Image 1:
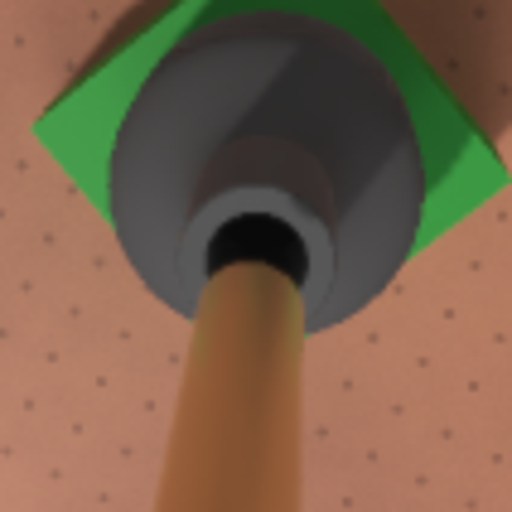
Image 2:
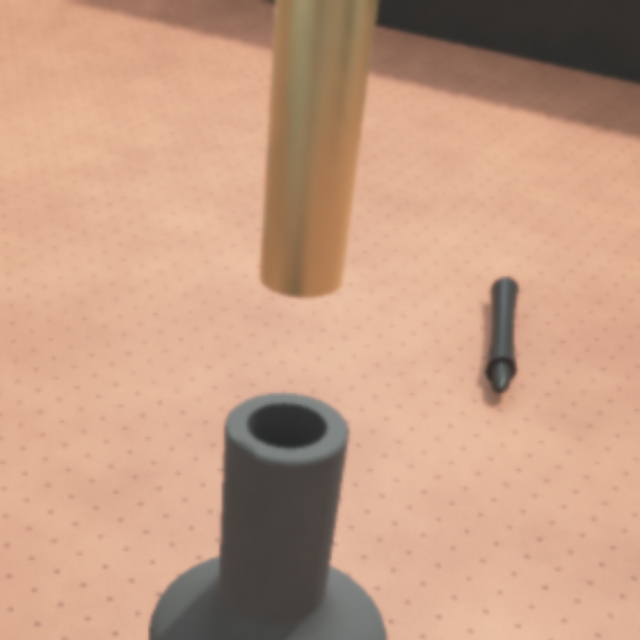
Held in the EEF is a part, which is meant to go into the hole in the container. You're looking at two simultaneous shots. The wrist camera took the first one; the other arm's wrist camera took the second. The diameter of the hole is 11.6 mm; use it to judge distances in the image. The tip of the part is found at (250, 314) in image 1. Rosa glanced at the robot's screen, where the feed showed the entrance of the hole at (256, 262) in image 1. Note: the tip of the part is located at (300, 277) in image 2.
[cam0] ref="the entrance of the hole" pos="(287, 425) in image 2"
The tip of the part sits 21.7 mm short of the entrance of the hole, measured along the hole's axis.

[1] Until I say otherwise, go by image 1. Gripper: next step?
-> It's lined up and straight, so guide it straight in.
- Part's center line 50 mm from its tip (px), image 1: (230, 486)
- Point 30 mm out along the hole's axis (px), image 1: (248, 335)
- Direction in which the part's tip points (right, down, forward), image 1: [0.10, -0.19, 0.98]
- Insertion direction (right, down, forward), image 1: [0.10, -0.19, 0.98]
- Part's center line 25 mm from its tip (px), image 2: (321, 53)
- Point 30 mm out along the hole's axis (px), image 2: (306, 211)
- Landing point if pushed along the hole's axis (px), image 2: (287, 424)
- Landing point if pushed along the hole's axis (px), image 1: (256, 263)
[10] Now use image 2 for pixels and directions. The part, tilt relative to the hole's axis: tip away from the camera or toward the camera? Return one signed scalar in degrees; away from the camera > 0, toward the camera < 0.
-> 0
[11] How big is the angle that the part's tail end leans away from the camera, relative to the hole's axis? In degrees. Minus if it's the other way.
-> 0
